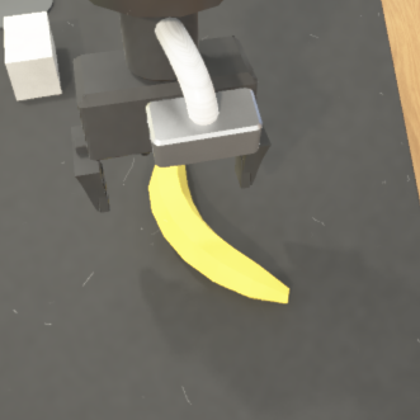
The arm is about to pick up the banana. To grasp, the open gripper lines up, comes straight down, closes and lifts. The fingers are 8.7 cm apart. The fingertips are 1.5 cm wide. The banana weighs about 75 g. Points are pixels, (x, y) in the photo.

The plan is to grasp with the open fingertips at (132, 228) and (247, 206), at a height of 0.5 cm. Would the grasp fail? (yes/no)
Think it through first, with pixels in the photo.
Way in: clear.
The fingers overlap it by 2.1 cm from their tips.
Width at the pads: 3.1 cm
Once gripped, the pads press on it head-on.
Weight: about 75 g
Center of mass: (194, 224), 2.0 cm horizontally from the middle of where it's gripped
The pads can hold that.
Answer: no
